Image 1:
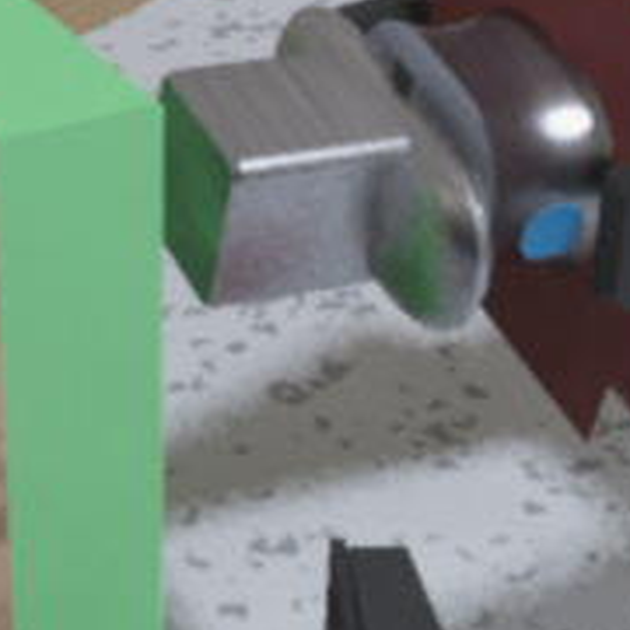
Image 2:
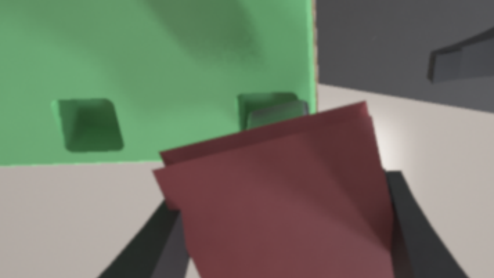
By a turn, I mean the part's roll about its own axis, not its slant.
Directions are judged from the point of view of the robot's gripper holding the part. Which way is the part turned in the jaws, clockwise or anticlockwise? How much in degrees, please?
14° anticlockwise

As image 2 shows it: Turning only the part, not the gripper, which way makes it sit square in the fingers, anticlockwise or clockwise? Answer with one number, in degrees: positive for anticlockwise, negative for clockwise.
-14

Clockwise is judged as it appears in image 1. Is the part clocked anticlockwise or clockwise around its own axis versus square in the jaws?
Clockwise
